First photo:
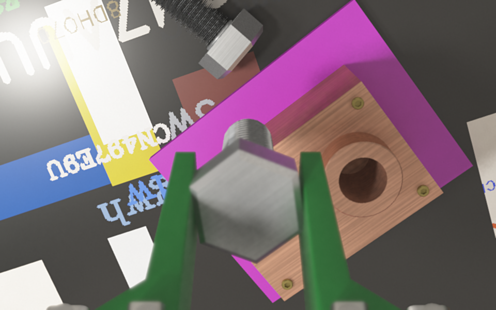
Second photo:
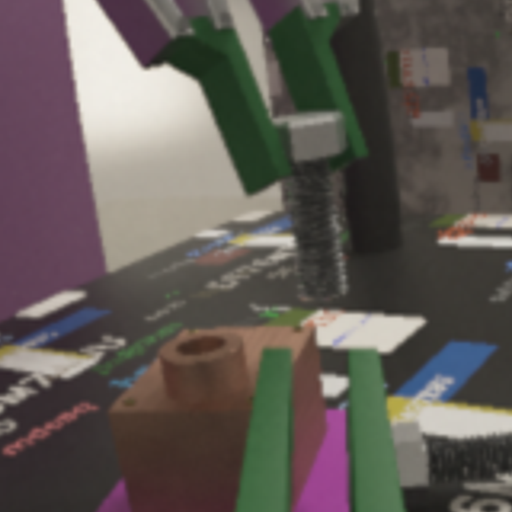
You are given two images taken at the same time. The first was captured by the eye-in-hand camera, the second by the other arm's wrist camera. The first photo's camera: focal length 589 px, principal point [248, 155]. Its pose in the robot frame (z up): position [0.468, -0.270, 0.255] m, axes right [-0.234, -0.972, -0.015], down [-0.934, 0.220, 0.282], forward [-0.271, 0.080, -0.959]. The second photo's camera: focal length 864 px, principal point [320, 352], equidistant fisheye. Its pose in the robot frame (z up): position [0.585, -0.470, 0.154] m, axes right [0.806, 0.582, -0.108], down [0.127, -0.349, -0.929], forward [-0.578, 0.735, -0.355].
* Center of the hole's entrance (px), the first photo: [362, 180]
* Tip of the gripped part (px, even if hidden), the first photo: [248, 141]
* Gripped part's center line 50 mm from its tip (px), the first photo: [248, 198]
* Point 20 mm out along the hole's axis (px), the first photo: [374, 201]
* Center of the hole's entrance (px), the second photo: [200, 345]
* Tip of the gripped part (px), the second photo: [323, 294]
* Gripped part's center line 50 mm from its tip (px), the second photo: [302, 143]
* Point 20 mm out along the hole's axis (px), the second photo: [190, 285]
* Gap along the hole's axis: 8.4 mm
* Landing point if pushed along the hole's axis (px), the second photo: [326, 318]
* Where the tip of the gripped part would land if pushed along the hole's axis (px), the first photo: [248, 134]
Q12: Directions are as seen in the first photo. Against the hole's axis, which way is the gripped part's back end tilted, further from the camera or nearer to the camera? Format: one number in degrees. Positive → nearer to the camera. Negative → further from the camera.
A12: -1.1
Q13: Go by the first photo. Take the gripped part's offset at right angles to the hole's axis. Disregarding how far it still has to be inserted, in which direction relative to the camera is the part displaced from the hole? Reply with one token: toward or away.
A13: toward
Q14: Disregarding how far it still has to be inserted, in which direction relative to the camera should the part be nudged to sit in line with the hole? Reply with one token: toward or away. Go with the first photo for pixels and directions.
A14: away
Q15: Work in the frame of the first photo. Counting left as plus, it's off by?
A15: 33.2 mm
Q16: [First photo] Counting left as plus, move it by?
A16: -33.2 mm
